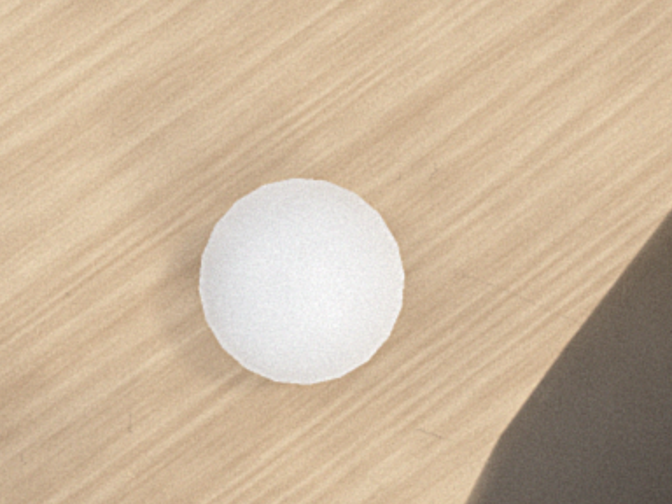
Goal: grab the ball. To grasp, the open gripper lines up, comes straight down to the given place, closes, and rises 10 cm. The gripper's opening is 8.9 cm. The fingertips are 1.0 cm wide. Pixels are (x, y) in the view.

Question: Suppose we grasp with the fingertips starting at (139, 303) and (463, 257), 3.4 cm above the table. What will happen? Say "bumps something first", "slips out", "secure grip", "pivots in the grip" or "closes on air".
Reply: secure grip
